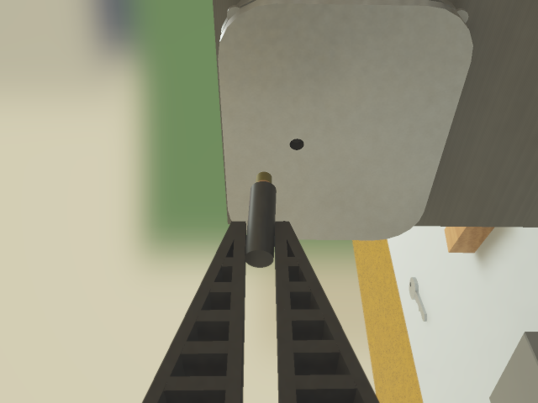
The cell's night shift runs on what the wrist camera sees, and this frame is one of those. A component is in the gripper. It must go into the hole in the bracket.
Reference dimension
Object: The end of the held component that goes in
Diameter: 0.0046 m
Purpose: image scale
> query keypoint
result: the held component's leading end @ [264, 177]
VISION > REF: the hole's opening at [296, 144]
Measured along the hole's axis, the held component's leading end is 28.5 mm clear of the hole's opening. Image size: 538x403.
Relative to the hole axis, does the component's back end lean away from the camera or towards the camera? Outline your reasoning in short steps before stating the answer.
Tip at [264, 177]
20 mm back along its center line: [260, 229]
If it were straight, that would be at [263, 227]
The difference has a component of 1.9 px away from the camera
At about 2.56 px/mm, that's 1.9 / 2.56 = 0.7 mm
Its back end leans asin(0.7 / 20) = 2° that way, so its tip points towards the camera
So: away
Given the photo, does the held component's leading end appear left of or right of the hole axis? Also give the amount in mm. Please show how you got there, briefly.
Tip at [264, 177], hole at [296, 144]
Gap along the axis ≈ 28.5 mm
Pushed straight in, it lands at [265, 119]
Its miss has a component of 31.1 px left
Scale that way ≈ 2.98 px/mm
Offset = 31.1 / 2.98 = 10.4 mm
So: left, 10.4 mm
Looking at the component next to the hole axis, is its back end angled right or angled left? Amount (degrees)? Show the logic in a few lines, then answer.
Tip at [264, 177]
20 mm back along its center line: [260, 229]
If it were straight, that would be at [263, 227]
The difference has a component of 2.5 px left
At about 3.78 px/mm, that's 2.5 / 3.78 = 0.7 mm
Its back end leans asin(0.7 / 20) = 2° that way, so its tip points right
So: left, 2 degrees
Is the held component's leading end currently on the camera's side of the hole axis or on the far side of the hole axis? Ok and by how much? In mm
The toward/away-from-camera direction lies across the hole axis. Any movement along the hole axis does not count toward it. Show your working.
Tip at [264, 177], hole at [296, 144]
Gap along the axis ≈ 28.5 mm
Pushed straight in, it lands at [265, 119]
Its miss has a component of 25.9 px towards the camera
Scale that way ≈ 2.4 px/mm
Offset = 25.9 / 2.4 = 10.8 mm
So: camera's side, 10.8 mm
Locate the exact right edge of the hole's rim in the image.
[304, 144]
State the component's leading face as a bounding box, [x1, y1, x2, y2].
[256, 171, 272, 182]
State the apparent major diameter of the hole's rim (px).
14 px
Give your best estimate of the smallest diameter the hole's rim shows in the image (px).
11 px
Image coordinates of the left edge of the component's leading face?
[256, 177]
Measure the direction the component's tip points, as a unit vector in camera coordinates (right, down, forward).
[0.03, -0.74, 0.68]
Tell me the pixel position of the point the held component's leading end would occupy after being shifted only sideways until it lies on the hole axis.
[299, 202]
